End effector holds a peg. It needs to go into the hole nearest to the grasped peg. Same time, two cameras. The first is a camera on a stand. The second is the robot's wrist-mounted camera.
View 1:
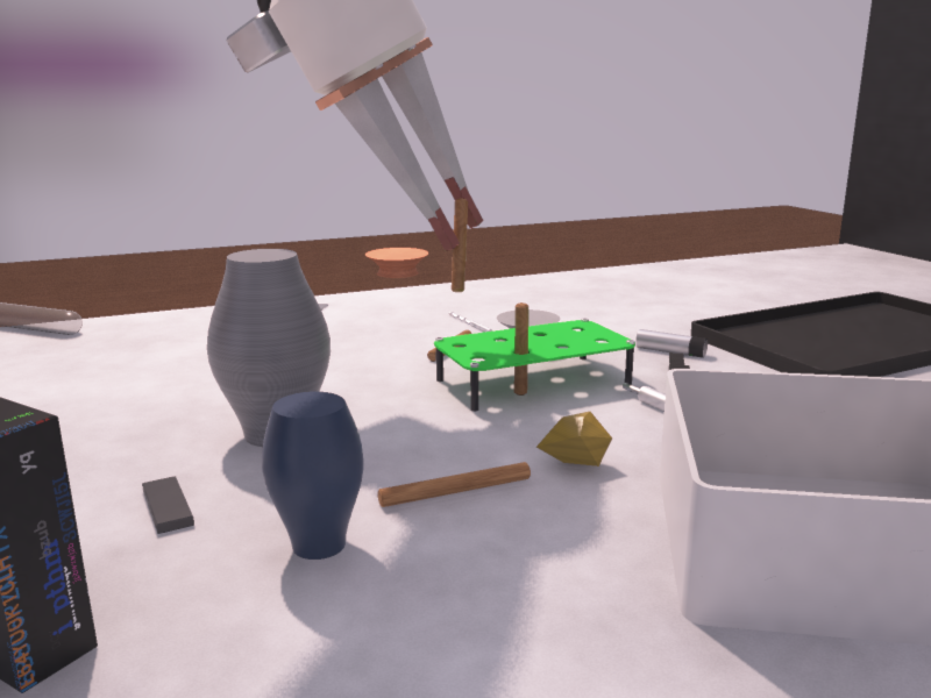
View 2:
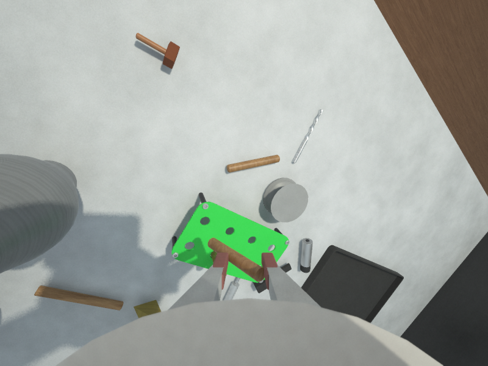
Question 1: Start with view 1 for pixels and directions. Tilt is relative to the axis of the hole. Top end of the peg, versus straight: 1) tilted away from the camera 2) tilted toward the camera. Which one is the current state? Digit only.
1
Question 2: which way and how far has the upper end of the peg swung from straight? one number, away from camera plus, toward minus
+22°
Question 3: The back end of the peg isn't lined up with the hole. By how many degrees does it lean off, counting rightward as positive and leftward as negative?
+3°
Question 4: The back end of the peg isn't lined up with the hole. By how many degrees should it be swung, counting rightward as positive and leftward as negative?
-3°
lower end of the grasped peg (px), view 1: (457, 291)
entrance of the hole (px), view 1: (459, 344)
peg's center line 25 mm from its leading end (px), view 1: (459, 253)
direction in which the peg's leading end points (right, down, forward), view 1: [-0.04, 1.00, -0.07]
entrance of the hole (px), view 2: (205, 221)
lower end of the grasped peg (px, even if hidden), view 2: (211, 242)
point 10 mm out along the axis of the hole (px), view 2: (206, 226)
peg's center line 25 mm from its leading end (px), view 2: (229, 253)
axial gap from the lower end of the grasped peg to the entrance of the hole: 35.5 mm
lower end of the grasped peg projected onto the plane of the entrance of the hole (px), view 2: (204, 221)
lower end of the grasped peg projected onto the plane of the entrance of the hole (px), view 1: (458, 344)
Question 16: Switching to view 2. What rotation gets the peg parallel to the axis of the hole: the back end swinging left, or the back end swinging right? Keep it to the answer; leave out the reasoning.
left
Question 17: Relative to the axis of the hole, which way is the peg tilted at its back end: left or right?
right
